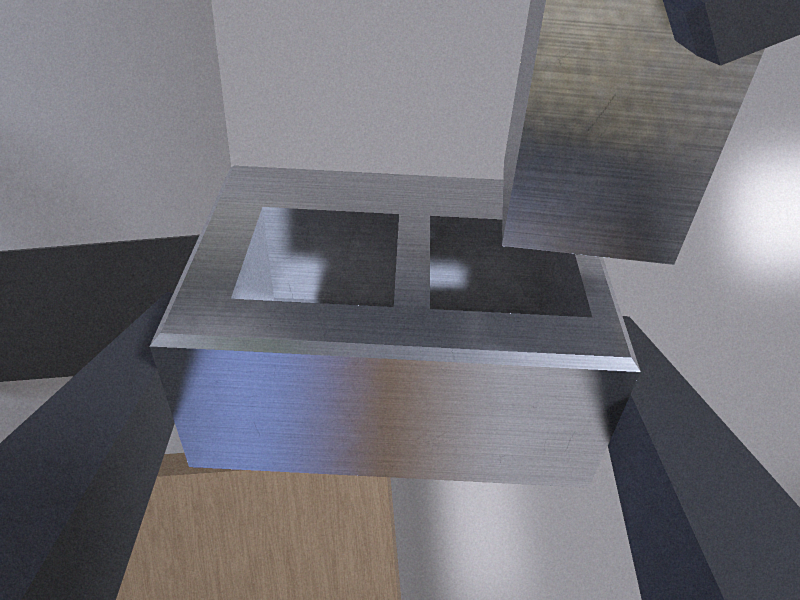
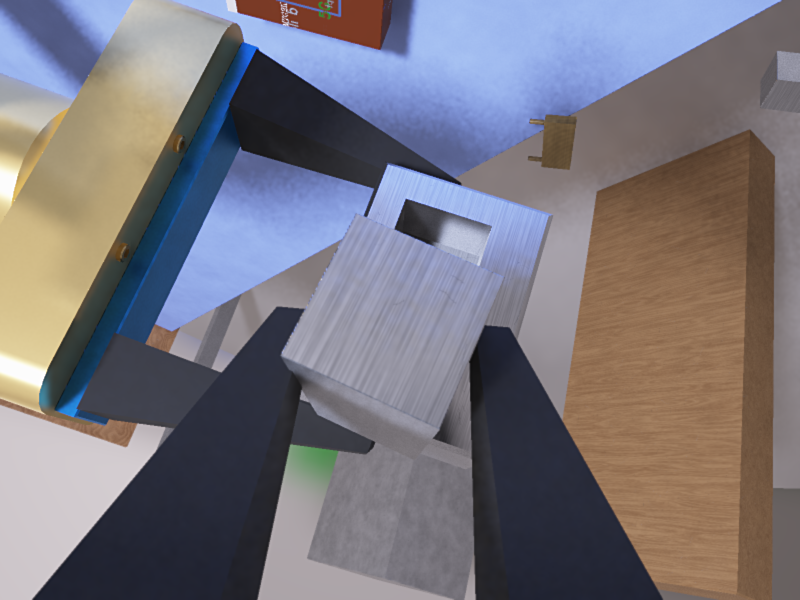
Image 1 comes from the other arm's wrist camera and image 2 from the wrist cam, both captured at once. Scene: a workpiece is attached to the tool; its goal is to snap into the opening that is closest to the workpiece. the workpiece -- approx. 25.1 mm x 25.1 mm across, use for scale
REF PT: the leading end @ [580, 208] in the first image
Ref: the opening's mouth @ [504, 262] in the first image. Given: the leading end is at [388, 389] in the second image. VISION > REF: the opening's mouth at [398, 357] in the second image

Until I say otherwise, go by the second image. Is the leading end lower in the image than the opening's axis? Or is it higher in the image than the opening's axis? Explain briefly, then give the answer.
Leading end at [388, 389], opening at [398, 357]
Gap along the axis ≈ 11.2 mm
Pushed straight in, it lands at [387, 396]
Its miss has a component of 39.6 px down in the image
Scale that way ≈ 3.81 px/mm
Offset = 39.6 / 3.81 = 10.4 mm
Final answer: lower

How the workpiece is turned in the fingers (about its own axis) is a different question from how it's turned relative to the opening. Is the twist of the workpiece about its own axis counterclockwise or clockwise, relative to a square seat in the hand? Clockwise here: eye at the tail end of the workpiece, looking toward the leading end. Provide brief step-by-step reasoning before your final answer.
Across its leading end, its midline runs from [341, 367] to [436, 411]
Square in the fingers, that would run from [336, 384] to [440, 393]
So it's rolled about 20° clockwise
Final answer: clockwise

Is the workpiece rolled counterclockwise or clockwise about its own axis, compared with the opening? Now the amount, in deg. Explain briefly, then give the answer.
Across its leading end, its midline runs from [341, 367] to [436, 411]
Matched to the opening, that would run from [339, 372] to [437, 406]
So it's rolled about 6° clockwise
Final answer: clockwise, 6°

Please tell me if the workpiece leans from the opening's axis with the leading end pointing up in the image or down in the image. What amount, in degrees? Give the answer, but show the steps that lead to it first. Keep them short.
Leading end at [388, 389]
50 mm back along its center line: [393, 335]
If it were straight, that would be at [392, 336]
The difference has a component of 1.1 px up in the image
At about 5.89 px/mm, that's 1.1 / 5.89 = 0.2 mm
Its tail end leans asin(0.2 / 50) = 0° that way
Final answer: 0°
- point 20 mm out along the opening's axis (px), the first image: [524, 159]
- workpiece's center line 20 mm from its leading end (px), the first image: [612, 89]
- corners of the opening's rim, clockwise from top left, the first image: [429, 215], [566, 222], [592, 317], [430, 309]
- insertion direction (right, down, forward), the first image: [-0.04, 0.74, 0.67]
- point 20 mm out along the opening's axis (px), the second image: [401, 337]
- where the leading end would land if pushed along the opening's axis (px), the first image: [565, 262]
